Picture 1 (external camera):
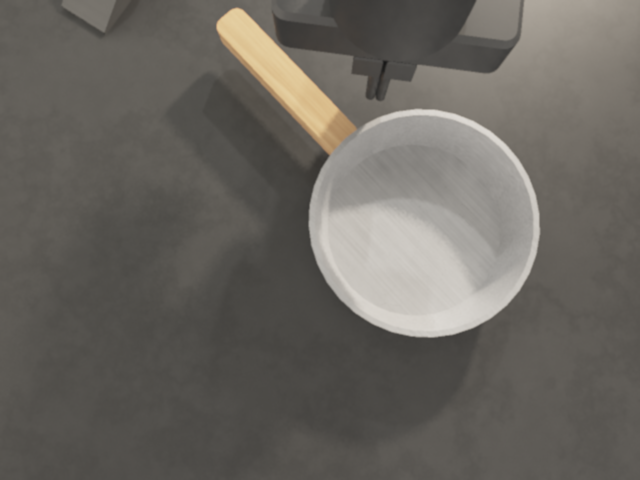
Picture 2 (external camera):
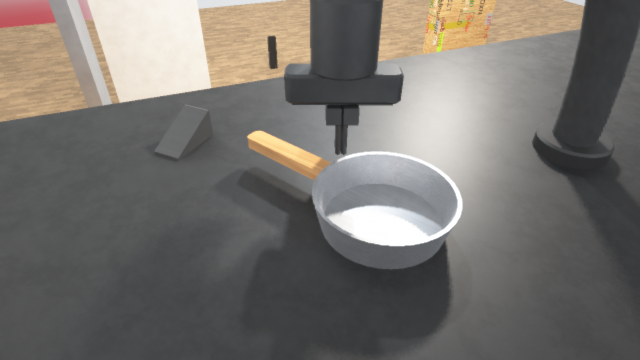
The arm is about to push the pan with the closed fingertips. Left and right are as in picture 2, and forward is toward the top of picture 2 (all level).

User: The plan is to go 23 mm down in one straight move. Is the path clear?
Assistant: Yes.
